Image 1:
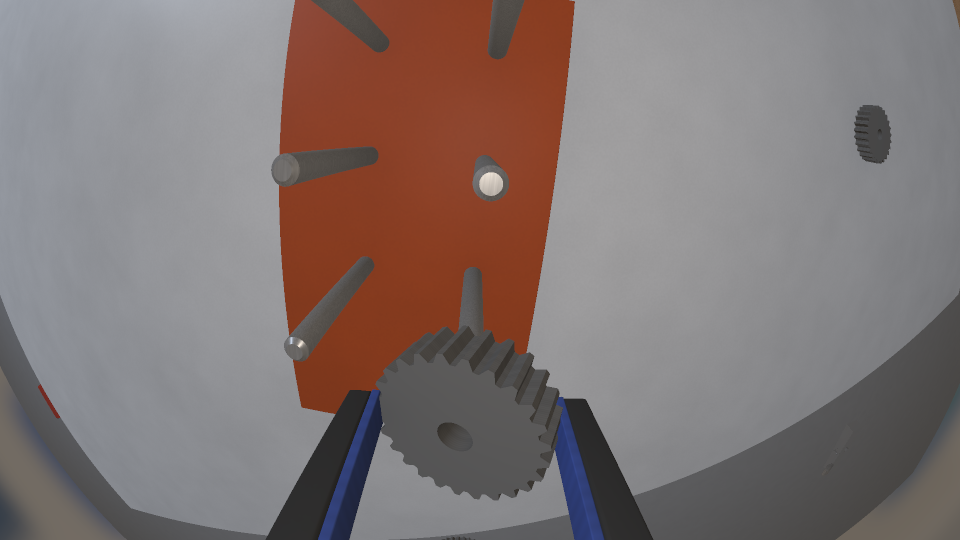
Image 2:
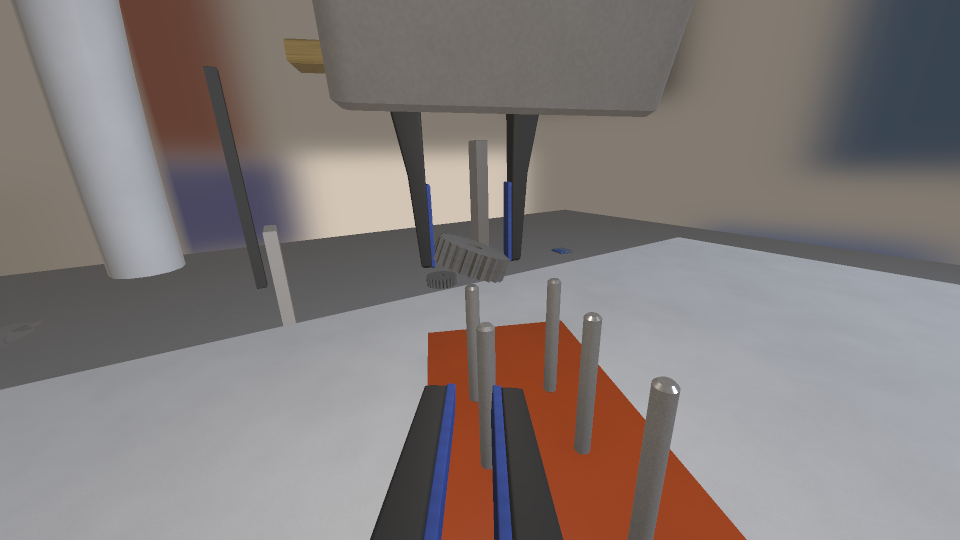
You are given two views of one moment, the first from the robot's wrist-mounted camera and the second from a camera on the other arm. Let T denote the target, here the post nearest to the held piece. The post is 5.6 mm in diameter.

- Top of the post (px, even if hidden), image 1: [469, 375]
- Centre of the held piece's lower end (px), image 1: [476, 403]
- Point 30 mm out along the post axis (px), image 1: [465, 514]
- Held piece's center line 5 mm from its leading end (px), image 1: [464, 422]
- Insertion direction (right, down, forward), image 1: [-0.01, -0.33, 0.94]
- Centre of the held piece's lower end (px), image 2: [467, 267]
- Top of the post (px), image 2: [471, 285]
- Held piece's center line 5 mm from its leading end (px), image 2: [471, 255]
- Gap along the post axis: 7.4 mm
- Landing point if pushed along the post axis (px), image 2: [468, 285]
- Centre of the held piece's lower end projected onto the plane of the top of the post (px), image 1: [476, 378]
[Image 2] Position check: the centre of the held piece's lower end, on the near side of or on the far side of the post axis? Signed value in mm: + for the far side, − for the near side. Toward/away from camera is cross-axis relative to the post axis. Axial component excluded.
0.5
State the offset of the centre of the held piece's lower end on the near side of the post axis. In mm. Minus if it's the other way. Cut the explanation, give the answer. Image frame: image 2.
-0.5
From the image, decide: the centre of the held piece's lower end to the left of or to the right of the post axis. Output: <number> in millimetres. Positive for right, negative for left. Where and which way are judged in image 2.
-1.4
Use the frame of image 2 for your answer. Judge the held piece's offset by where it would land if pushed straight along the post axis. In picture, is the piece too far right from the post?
No
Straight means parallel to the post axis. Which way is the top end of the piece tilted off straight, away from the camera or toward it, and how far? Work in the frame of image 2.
Away from the camera, 4 degrees
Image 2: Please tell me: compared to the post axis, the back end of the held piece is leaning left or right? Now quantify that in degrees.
Right, 21 degrees
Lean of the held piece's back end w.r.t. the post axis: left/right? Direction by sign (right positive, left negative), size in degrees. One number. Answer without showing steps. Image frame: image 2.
21
